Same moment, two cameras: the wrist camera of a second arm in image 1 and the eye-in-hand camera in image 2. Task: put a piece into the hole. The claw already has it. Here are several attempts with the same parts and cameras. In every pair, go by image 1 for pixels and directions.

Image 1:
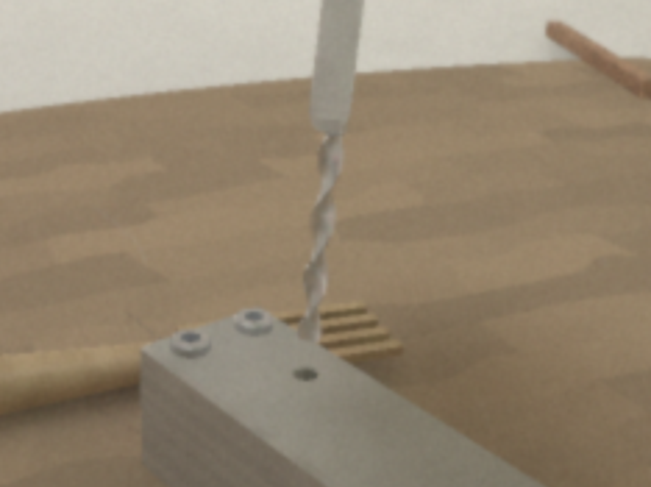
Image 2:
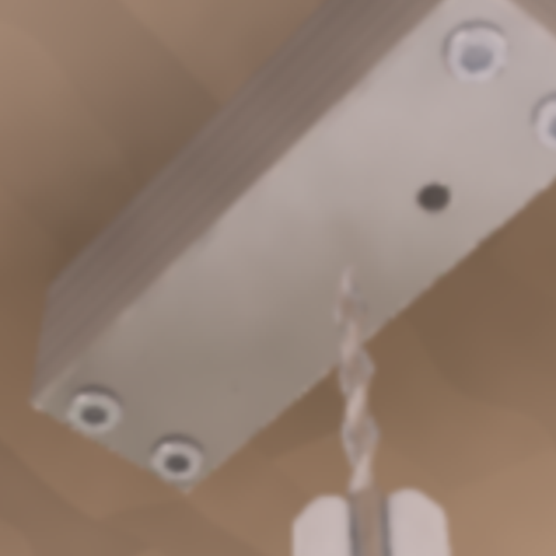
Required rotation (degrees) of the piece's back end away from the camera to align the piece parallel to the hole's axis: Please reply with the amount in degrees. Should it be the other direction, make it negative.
-1
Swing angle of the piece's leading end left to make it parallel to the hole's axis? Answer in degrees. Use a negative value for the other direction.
-3

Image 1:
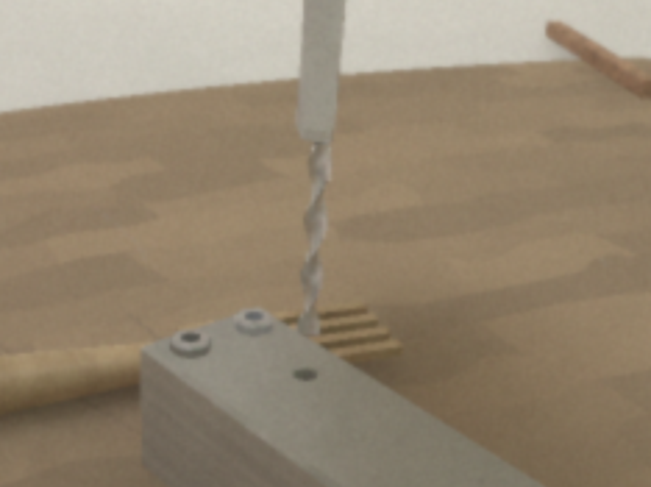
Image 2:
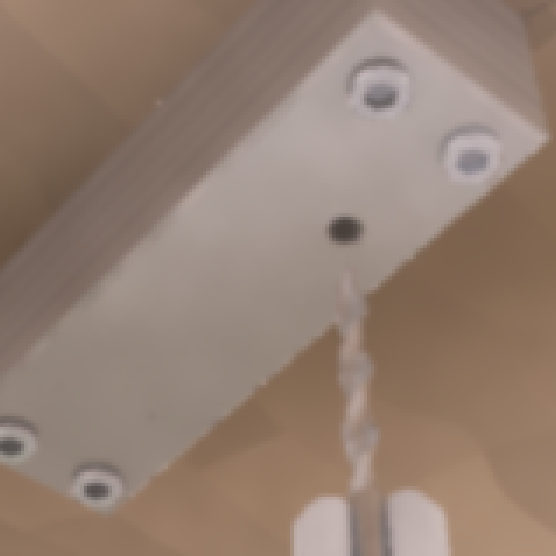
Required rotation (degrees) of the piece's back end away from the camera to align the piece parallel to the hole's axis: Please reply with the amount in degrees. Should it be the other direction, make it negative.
0
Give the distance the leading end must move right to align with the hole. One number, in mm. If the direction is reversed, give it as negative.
0.0
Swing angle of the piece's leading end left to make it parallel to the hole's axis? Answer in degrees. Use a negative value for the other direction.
0

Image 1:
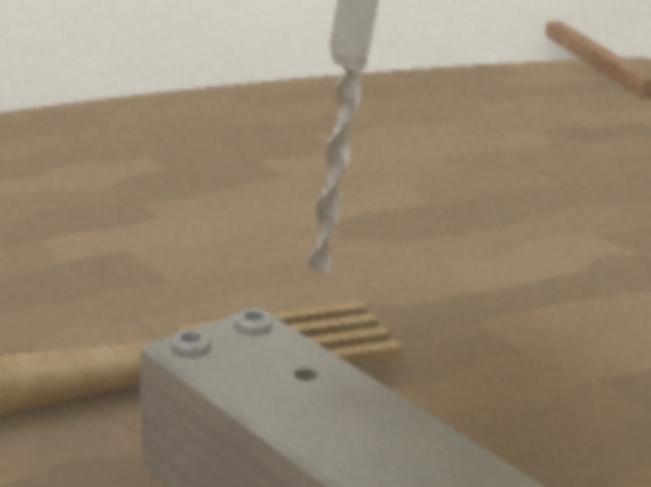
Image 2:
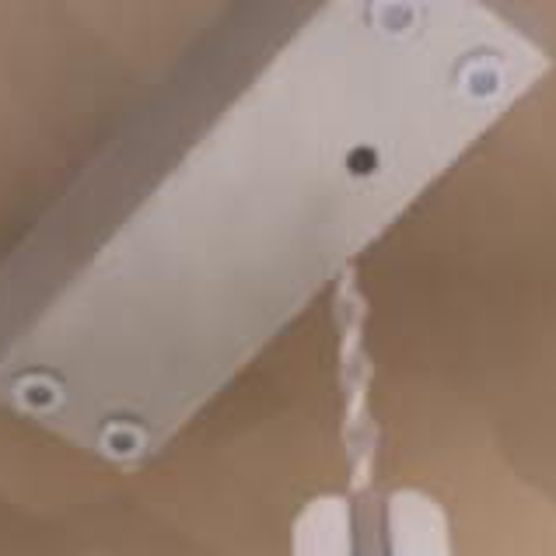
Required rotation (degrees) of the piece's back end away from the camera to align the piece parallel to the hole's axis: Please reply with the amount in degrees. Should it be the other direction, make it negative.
3
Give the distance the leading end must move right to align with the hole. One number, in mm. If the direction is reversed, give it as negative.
-0.8
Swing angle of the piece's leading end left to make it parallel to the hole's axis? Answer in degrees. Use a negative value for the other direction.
-5

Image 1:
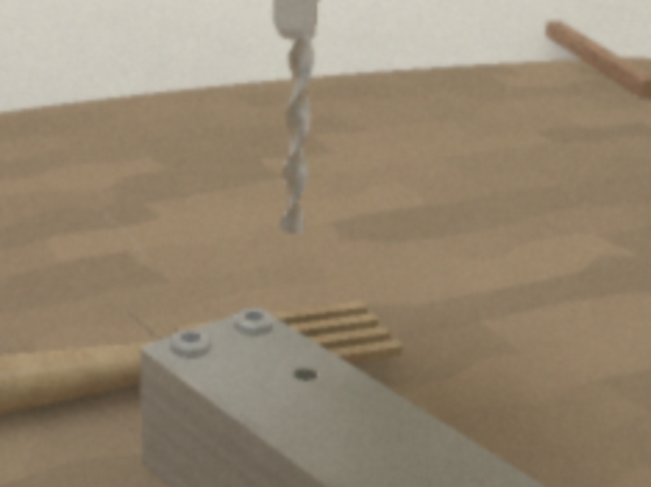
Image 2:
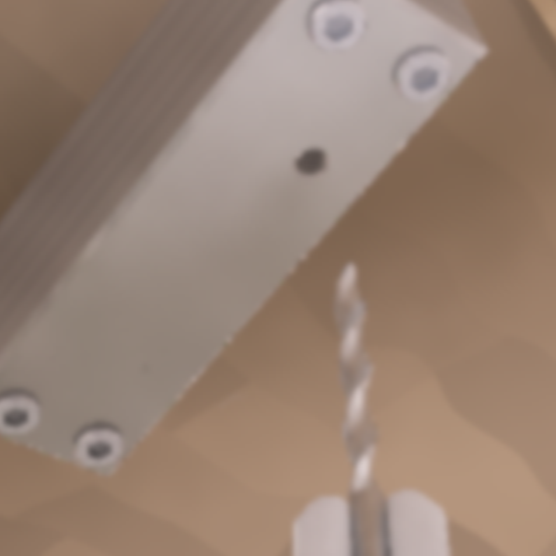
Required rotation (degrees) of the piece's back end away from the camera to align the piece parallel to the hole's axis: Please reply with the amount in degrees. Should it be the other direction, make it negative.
10
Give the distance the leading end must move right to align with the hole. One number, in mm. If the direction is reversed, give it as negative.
3.1
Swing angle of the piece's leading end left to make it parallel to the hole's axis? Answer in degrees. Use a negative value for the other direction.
0

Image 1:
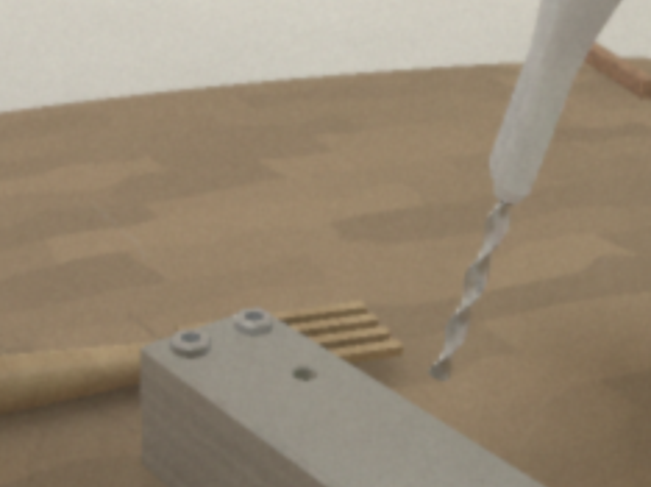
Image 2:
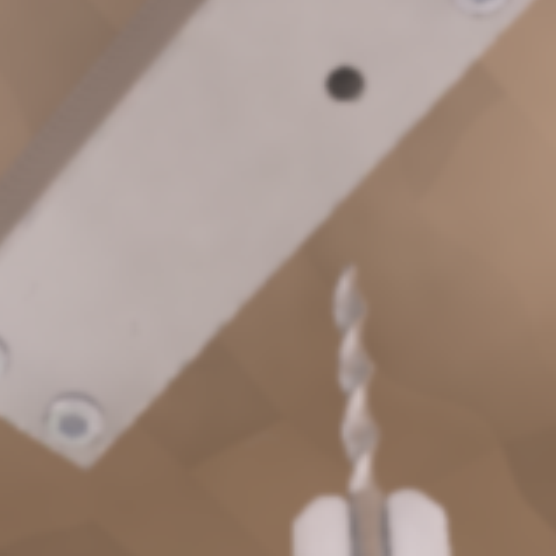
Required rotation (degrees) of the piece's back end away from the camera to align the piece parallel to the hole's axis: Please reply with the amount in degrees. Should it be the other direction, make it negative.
1
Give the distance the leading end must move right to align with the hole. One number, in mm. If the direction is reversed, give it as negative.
-19.2
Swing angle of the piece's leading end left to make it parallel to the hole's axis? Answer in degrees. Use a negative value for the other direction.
-12

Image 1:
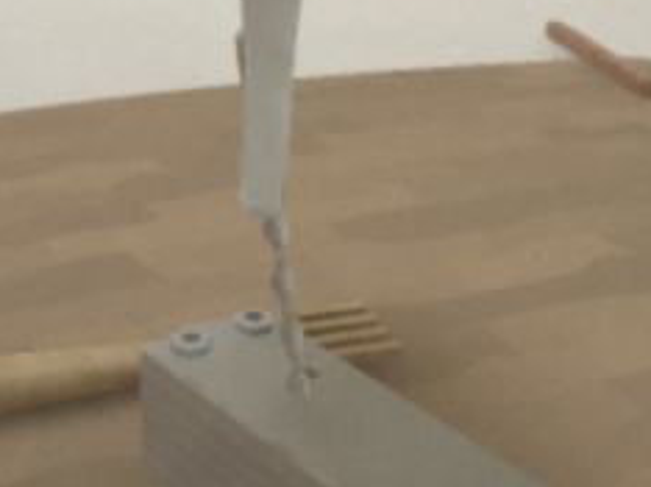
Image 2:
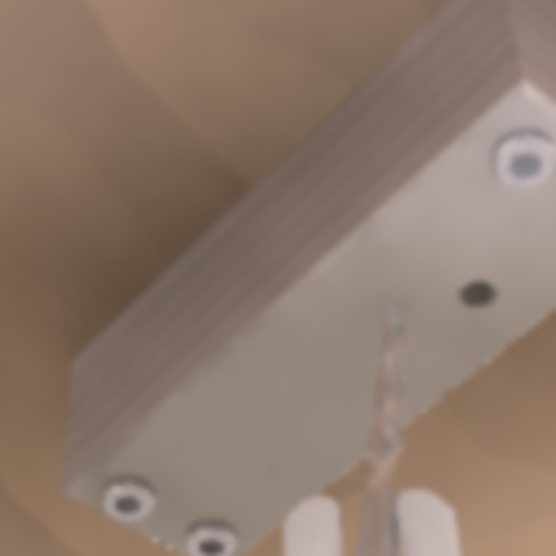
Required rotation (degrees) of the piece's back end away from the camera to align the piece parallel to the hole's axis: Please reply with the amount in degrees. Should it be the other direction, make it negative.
6
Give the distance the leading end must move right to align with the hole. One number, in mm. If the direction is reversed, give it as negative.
0.8
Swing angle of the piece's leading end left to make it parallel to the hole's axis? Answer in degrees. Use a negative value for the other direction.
9
